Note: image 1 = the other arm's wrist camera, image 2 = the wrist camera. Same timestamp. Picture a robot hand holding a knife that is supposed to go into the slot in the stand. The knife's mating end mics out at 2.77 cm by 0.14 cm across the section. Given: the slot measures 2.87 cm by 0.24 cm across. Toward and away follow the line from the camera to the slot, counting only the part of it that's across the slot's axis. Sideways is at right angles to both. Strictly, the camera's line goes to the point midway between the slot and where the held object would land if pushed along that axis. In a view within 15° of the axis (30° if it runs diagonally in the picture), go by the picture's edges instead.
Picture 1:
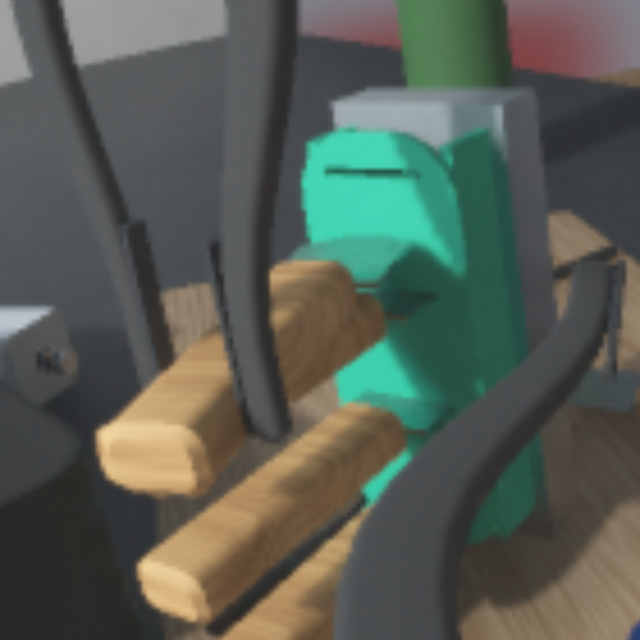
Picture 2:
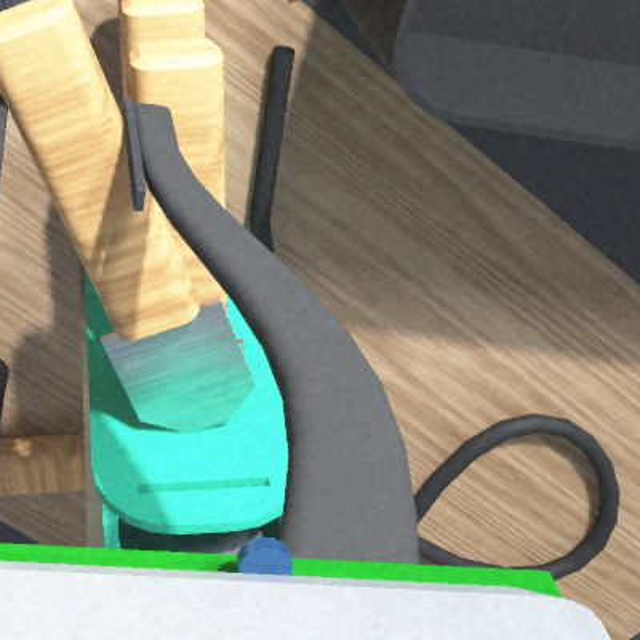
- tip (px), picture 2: [208, 426]
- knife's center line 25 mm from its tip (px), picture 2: [172, 346]
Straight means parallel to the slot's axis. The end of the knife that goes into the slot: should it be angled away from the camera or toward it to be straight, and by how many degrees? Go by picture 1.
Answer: Toward the camera, 16°
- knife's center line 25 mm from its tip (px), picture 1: [330, 272]
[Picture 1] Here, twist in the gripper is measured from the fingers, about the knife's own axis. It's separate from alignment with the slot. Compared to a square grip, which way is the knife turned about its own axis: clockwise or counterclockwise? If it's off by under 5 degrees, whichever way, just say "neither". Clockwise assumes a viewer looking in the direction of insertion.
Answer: neither
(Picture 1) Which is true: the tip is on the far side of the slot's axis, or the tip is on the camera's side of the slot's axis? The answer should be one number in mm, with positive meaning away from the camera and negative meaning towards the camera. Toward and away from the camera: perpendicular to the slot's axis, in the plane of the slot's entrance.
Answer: 9
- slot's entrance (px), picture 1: [370, 173]
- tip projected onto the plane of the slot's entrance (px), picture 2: [208, 431]
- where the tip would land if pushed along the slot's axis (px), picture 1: [369, 234]
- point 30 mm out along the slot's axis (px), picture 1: [291, 212]
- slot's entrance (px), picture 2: [203, 485]
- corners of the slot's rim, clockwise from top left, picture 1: [323, 166], [418, 171], [420, 180], [325, 176]
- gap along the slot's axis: 2 mm
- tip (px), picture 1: [365, 236]
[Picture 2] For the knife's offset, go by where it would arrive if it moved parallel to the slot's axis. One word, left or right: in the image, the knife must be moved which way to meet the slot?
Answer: left
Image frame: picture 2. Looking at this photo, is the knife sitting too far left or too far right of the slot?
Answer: It's sitting too far right.
